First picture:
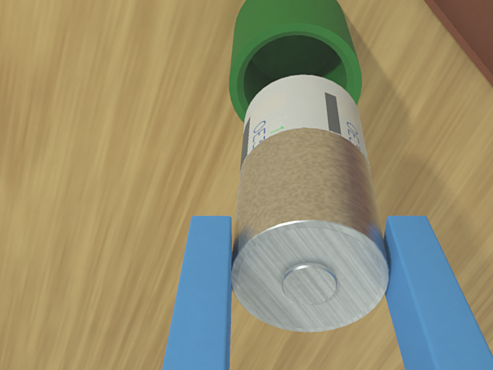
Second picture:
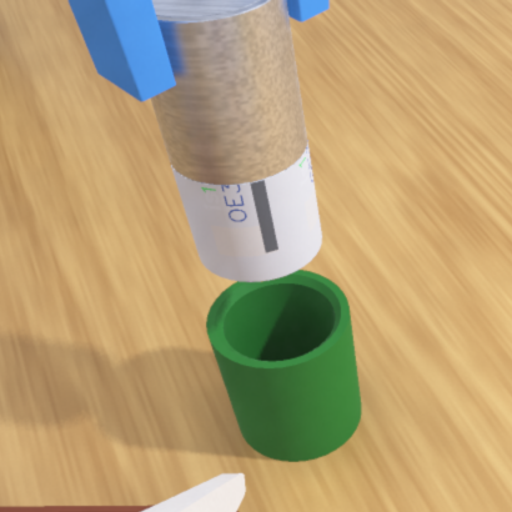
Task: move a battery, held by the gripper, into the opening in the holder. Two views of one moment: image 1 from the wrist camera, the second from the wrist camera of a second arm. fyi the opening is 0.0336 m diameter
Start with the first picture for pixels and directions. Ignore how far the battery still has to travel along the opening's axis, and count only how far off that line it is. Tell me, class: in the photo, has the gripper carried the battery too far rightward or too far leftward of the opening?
It has carried it too far rightward.
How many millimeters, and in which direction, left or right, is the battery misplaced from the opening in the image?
1 mm, right
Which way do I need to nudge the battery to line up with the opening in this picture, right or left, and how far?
Left, 1 mm
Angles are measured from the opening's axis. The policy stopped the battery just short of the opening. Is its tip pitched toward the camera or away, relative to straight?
Its tip is pitched toward the camera.
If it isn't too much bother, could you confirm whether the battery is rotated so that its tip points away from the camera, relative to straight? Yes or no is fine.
No
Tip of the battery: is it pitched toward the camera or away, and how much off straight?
Toward, 2°
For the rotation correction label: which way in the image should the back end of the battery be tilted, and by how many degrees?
Right, 2°
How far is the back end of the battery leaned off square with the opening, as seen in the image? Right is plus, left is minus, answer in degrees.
-2°
